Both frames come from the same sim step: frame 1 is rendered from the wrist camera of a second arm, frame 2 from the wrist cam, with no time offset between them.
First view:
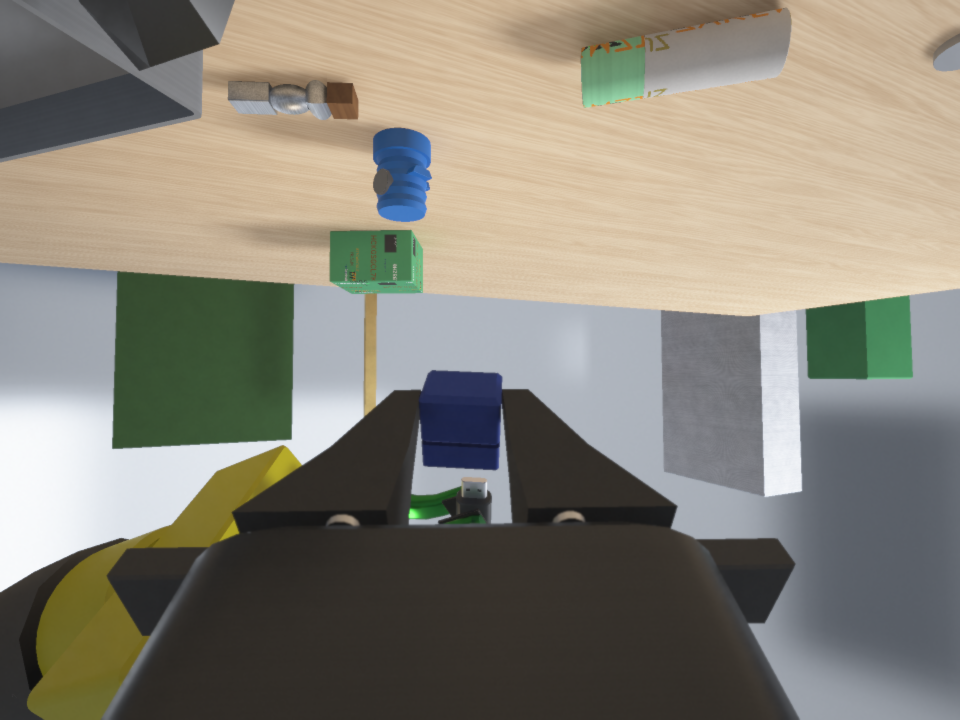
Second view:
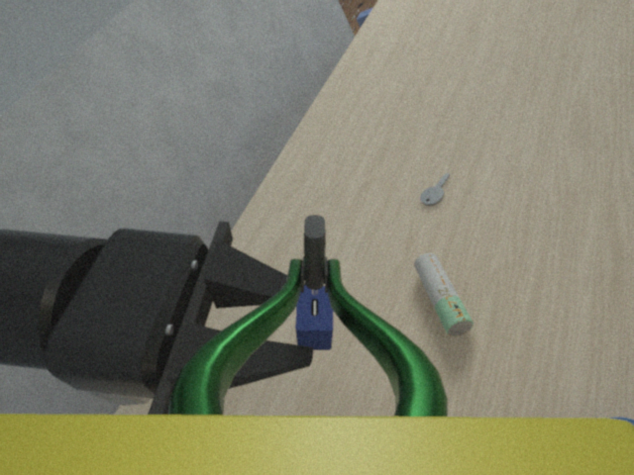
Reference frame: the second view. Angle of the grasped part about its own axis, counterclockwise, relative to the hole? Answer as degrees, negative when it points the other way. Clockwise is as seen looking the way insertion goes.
0.0
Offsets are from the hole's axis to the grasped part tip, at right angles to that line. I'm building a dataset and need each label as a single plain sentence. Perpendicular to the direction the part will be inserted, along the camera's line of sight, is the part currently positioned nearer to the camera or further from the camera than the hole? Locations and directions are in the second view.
It is positioned further from the camera.
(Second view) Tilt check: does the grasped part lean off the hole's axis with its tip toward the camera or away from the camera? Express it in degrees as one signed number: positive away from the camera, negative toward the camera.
0.0
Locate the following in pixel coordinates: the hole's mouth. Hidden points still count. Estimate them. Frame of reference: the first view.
[463, 450]
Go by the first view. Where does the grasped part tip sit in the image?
[474, 479]
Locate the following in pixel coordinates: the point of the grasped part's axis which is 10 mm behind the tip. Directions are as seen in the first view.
[474, 502]
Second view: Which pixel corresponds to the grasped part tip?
[314, 287]
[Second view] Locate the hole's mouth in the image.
[314, 307]
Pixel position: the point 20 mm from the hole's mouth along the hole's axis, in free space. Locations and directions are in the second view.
[314, 283]
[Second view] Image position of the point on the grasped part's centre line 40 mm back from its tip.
[314, 227]
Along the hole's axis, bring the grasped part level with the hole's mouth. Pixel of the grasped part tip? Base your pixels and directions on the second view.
[314, 300]
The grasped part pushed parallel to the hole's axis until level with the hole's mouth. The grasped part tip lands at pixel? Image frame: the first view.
[474, 450]
